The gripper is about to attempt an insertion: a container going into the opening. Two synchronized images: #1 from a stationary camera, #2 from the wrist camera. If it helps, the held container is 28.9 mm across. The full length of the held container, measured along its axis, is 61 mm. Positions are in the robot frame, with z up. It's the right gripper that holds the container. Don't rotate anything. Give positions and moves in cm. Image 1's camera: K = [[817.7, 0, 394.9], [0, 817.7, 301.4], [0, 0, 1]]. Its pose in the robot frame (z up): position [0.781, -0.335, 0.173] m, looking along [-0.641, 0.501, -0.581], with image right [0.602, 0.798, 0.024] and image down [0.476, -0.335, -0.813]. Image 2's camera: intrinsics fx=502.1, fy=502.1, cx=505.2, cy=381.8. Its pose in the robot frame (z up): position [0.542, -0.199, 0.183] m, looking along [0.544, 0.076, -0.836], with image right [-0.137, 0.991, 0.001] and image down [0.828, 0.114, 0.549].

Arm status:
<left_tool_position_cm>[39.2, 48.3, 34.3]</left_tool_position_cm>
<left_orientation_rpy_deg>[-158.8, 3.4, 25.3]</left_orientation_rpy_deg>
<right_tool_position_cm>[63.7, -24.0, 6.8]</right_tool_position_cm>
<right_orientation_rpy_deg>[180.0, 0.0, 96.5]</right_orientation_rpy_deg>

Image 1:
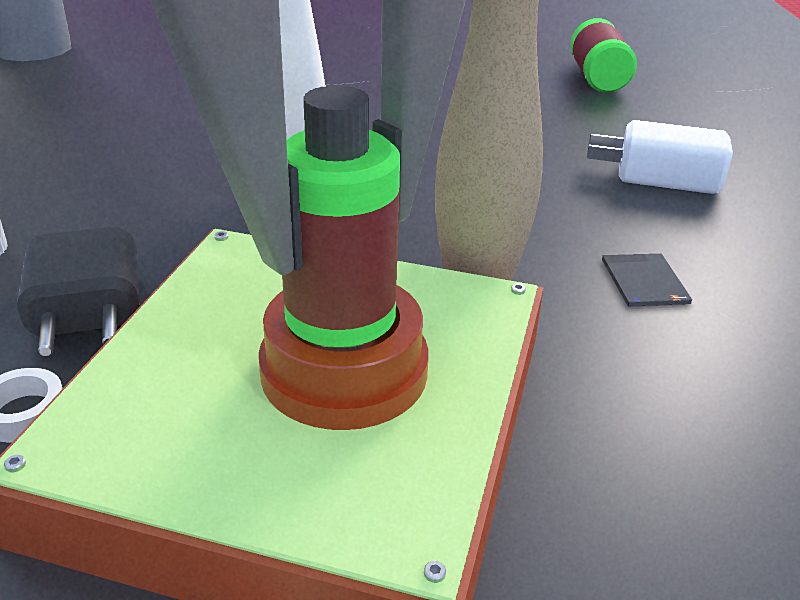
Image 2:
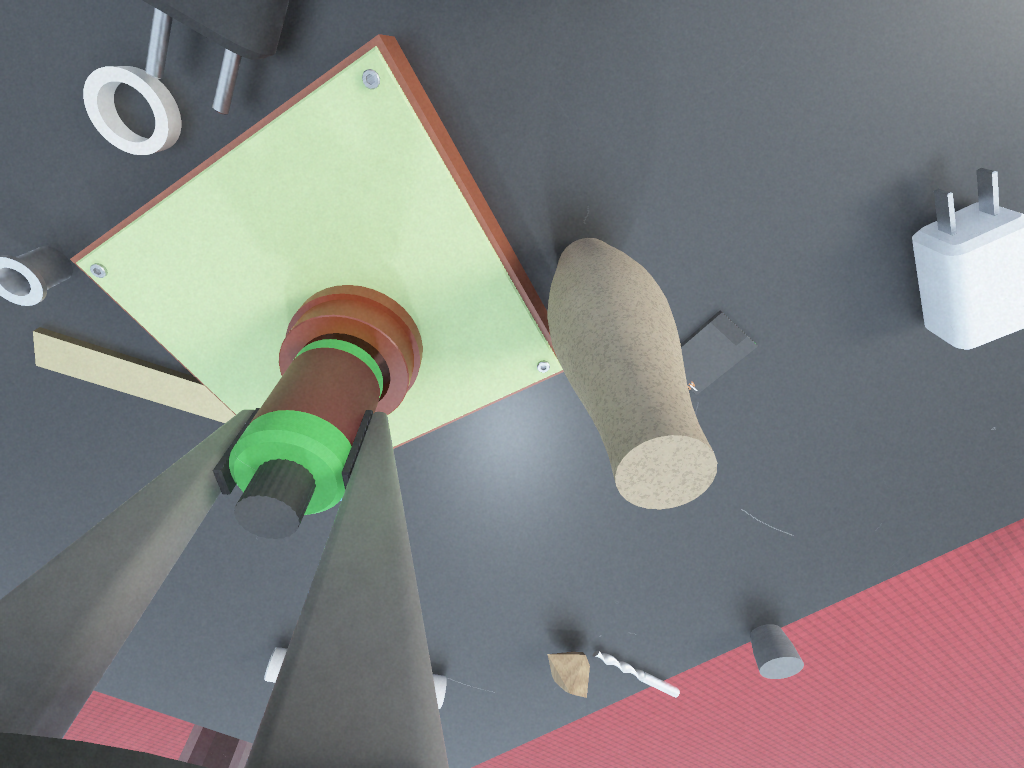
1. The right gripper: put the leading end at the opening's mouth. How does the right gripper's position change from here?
[-0.1, 0.1, 0.0]
